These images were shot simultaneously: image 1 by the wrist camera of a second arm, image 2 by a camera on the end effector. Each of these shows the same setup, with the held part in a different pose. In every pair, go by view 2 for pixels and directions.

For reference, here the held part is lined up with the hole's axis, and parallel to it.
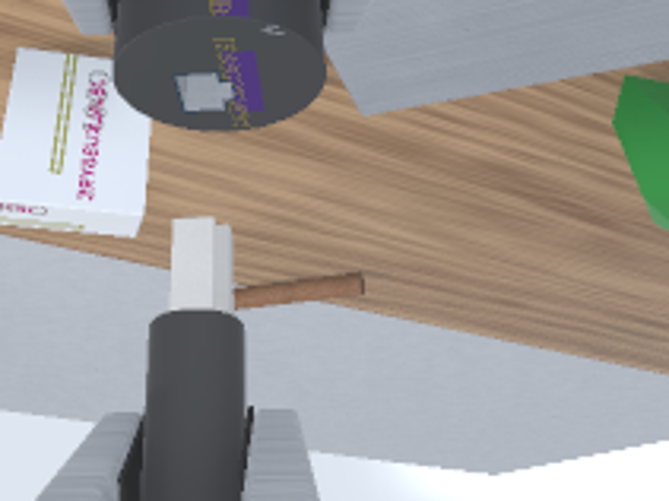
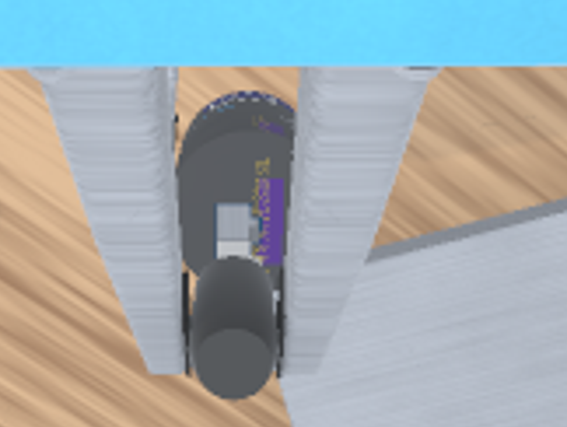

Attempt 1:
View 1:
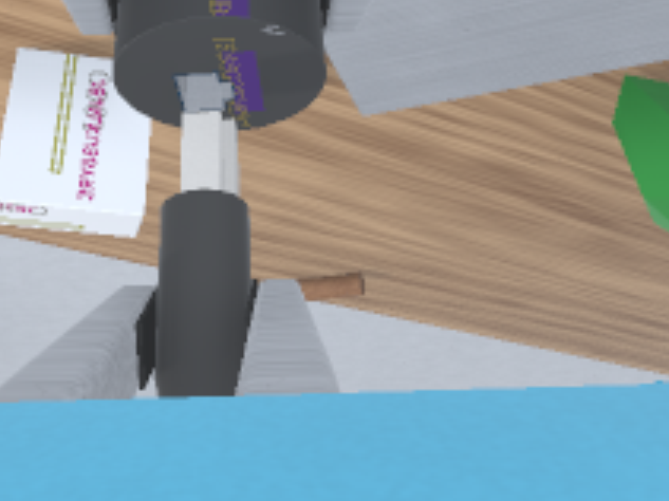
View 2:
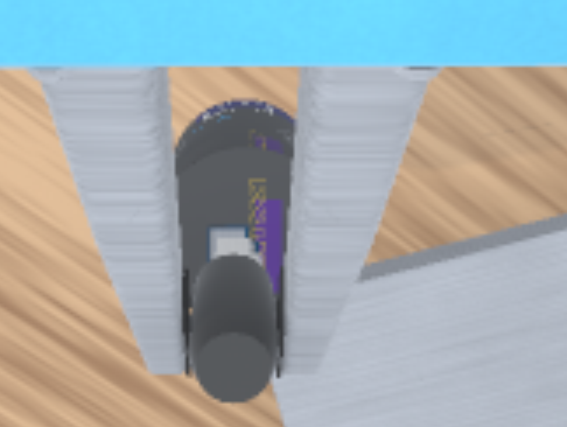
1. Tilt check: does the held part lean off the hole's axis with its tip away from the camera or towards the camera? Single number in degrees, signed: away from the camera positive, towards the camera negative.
-1

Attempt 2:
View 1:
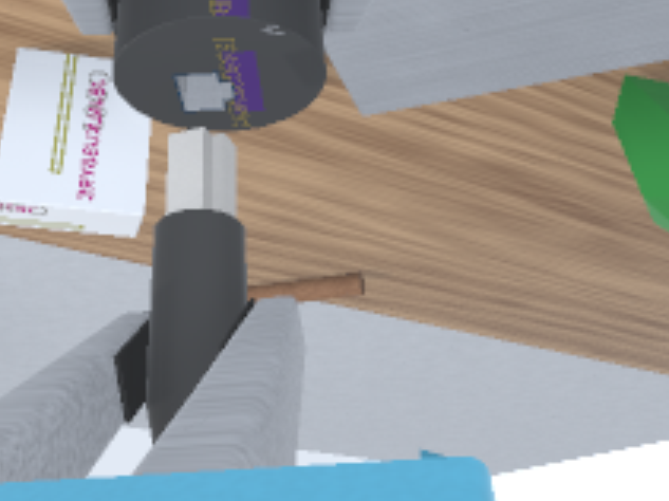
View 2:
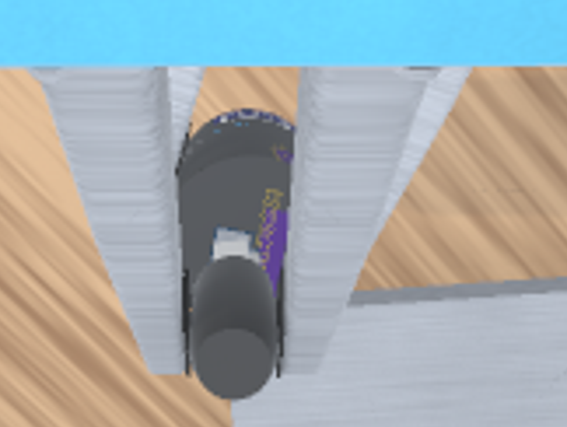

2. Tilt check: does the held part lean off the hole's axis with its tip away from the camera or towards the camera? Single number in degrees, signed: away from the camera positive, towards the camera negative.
0

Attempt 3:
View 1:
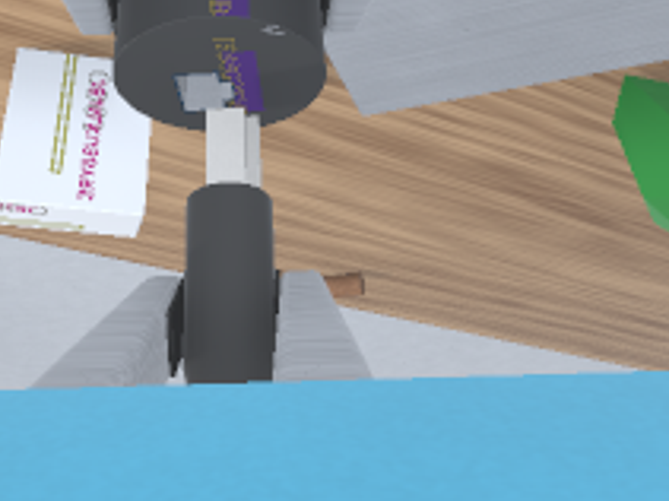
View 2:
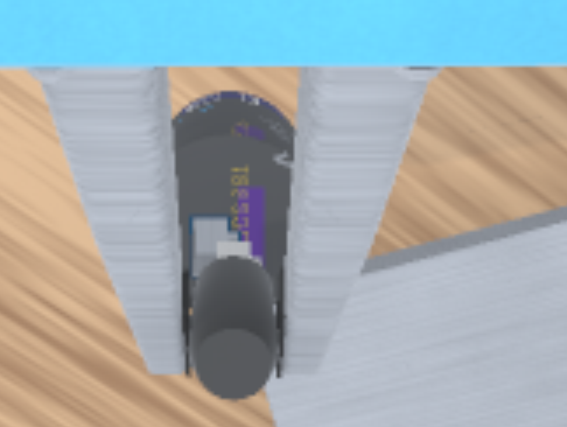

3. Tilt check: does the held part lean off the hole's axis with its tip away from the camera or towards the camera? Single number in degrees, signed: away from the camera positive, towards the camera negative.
0

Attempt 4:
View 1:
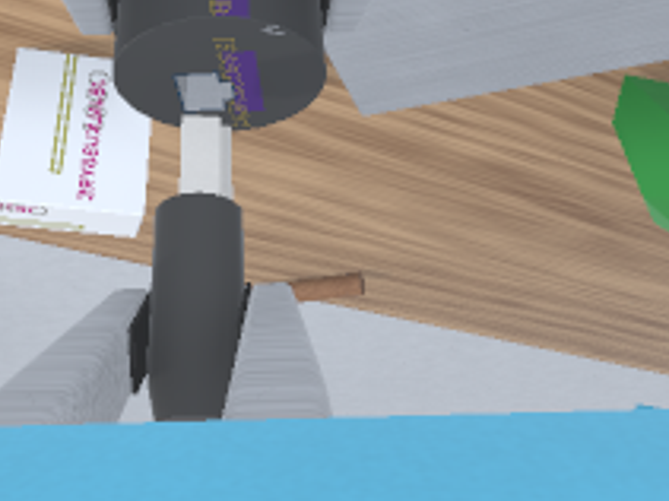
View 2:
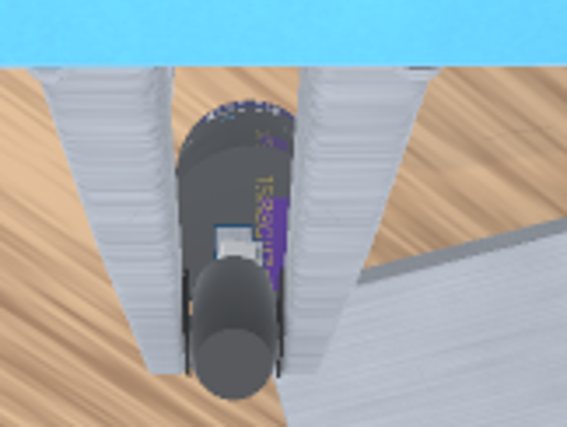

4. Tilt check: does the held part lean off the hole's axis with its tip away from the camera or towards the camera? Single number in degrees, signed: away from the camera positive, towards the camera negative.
0

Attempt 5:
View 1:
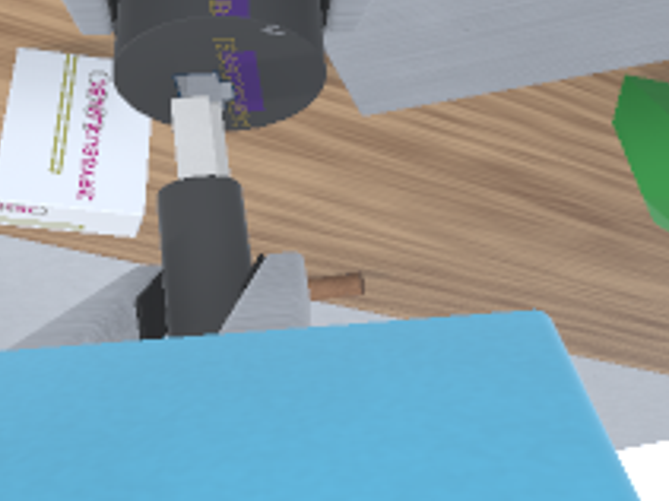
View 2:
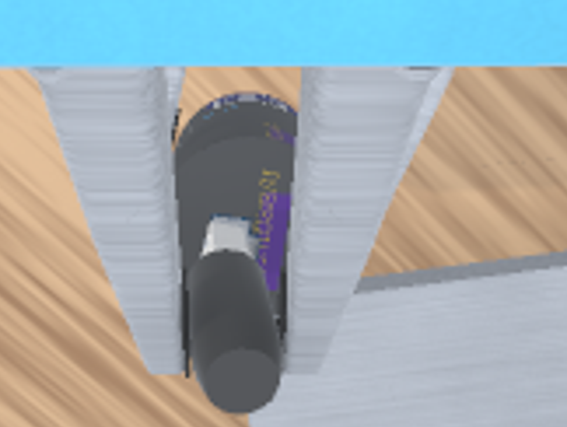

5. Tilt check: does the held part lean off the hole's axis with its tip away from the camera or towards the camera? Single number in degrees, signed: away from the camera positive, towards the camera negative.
-8
